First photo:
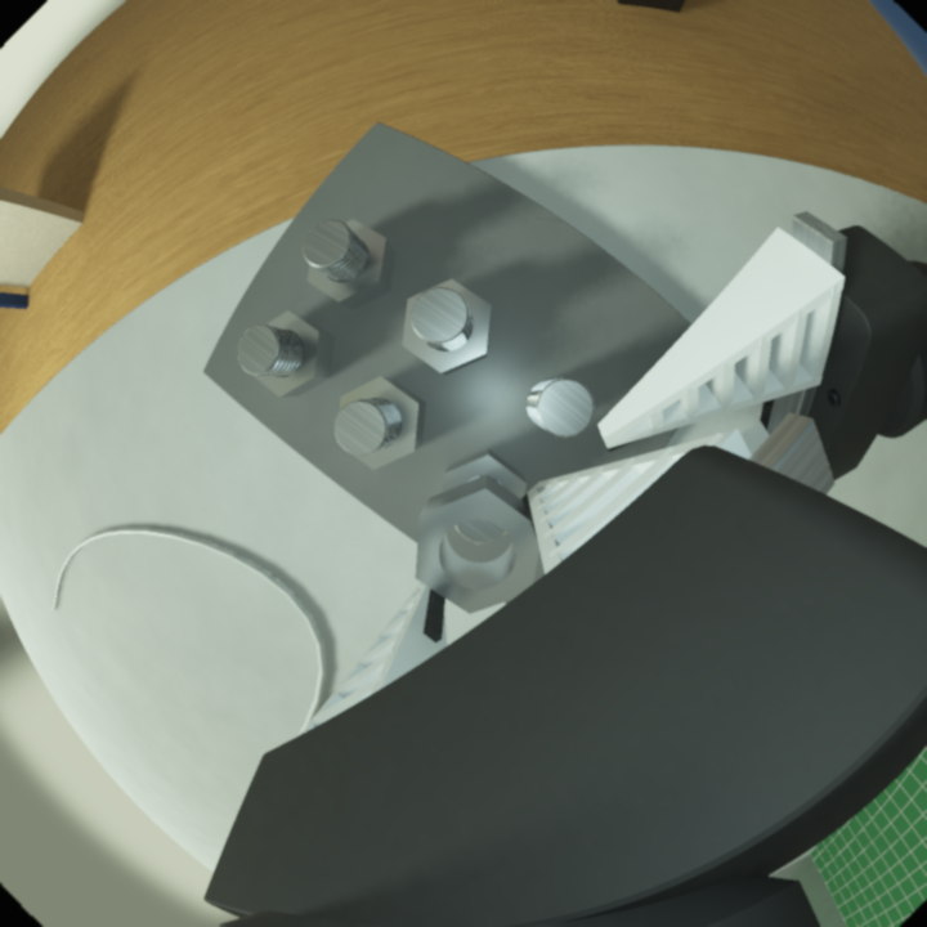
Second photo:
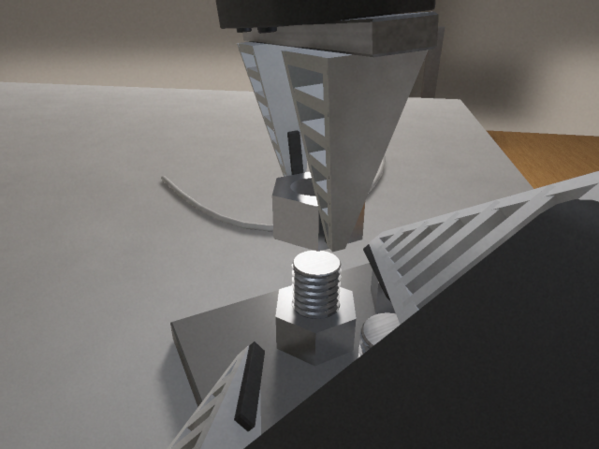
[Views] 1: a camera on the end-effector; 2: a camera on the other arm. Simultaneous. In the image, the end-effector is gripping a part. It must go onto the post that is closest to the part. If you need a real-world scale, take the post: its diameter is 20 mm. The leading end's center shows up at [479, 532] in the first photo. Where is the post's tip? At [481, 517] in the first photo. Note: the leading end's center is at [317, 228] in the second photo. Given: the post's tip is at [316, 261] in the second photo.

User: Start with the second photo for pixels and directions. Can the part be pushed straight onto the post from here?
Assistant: Yes. It's lined up and straight, so guide it straight on.
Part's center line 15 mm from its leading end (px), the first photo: [477, 552]
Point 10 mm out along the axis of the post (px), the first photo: [480, 527]
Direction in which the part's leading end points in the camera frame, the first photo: [0.06, -0.20, 0.98]
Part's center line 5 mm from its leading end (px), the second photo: [317, 216]
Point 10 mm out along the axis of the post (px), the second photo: [317, 239]
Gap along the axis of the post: 15 mm
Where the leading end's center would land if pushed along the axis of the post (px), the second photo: [316, 261]
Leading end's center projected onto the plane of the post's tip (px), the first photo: [481, 517]

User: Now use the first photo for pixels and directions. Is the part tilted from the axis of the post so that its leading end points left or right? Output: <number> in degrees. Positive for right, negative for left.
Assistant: 0

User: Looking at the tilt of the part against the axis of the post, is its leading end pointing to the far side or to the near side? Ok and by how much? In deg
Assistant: Near side, 1°
